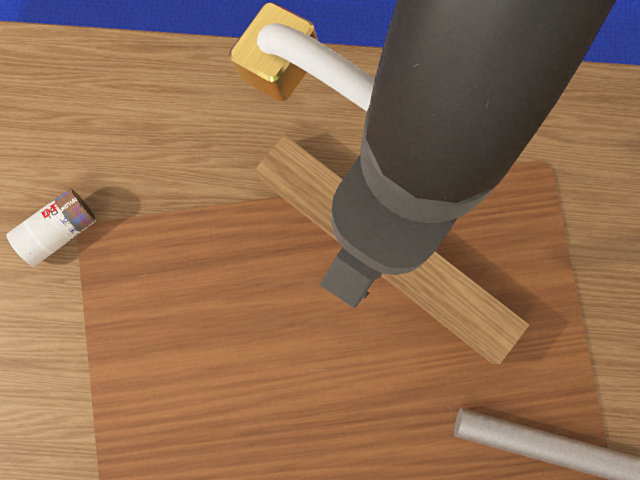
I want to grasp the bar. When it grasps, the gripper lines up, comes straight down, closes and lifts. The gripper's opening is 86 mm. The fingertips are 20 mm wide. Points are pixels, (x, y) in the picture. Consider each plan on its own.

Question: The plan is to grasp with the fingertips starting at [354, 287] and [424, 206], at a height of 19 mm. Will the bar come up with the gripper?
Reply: Yes

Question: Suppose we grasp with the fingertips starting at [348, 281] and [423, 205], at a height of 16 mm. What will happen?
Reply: It's held firmly, and lifts cleanly.

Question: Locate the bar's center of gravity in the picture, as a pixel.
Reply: [388, 248]

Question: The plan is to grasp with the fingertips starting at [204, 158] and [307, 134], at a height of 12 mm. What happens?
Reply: A finger catches its edge, and pushes it aside.

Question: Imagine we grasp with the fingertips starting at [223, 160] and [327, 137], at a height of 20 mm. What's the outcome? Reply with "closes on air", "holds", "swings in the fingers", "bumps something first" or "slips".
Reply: slips

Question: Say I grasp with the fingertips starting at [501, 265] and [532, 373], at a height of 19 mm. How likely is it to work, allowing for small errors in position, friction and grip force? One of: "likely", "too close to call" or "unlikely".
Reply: unlikely

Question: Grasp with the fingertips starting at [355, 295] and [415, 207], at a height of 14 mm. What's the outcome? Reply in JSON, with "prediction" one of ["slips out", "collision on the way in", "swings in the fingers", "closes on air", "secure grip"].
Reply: {"prediction": "secure grip"}

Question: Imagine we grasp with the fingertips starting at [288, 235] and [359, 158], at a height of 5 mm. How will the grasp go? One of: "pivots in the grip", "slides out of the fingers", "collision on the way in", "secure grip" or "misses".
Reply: secure grip

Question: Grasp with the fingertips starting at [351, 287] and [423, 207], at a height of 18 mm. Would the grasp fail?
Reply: No

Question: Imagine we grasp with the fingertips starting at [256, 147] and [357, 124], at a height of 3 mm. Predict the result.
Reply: A finger catches its edge, and pushes it aside.
